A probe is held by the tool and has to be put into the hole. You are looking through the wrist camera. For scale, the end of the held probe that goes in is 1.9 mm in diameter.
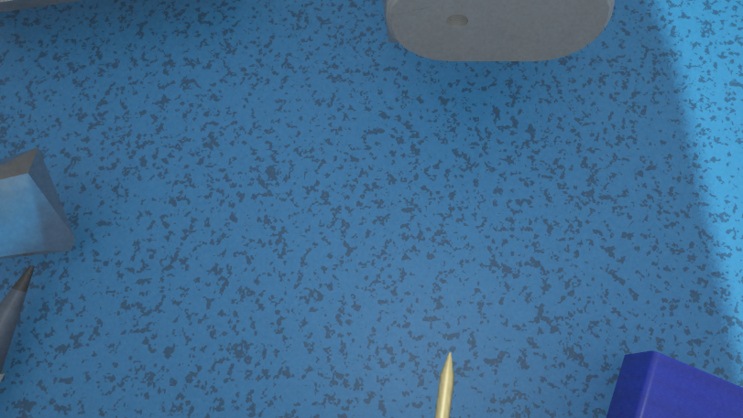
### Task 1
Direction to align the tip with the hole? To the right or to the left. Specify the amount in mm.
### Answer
Right, 1 mm
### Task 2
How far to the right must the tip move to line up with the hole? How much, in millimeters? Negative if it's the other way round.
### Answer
1
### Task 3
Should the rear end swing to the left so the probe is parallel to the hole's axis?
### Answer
No
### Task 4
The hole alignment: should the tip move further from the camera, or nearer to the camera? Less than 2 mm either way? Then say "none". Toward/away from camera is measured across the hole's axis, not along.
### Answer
Nearer
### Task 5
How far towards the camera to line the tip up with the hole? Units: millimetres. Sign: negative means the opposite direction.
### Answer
7
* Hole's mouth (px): (457, 21)
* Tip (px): (450, 352)
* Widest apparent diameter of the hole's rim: 22 px
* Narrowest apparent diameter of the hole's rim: 13 px
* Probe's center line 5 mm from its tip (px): (445, 394)
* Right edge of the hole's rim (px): (468, 20)
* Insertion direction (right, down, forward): [0.00, -0.94, 0.34]
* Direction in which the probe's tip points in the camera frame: [0.13, -0.95, 0.29]
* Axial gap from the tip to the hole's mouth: 45 mm
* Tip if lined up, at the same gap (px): (462, 349)
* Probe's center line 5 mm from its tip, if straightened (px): (450, 394)
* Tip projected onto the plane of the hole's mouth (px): (447, 48)
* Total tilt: 8°
